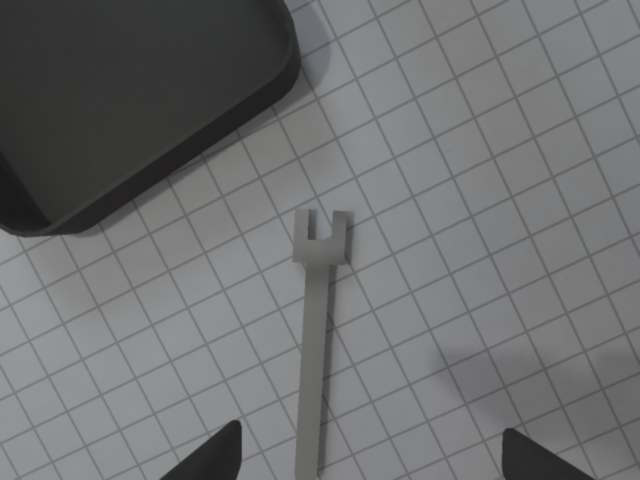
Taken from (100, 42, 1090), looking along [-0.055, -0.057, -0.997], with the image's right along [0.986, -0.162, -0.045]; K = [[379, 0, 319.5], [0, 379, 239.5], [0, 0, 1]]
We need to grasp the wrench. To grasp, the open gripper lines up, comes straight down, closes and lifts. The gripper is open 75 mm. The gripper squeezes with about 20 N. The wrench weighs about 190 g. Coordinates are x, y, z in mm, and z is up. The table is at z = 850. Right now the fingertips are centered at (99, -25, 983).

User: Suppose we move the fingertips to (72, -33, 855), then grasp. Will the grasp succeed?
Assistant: Yes.

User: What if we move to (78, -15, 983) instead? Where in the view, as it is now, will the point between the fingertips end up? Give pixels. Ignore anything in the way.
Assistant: (291, 421)
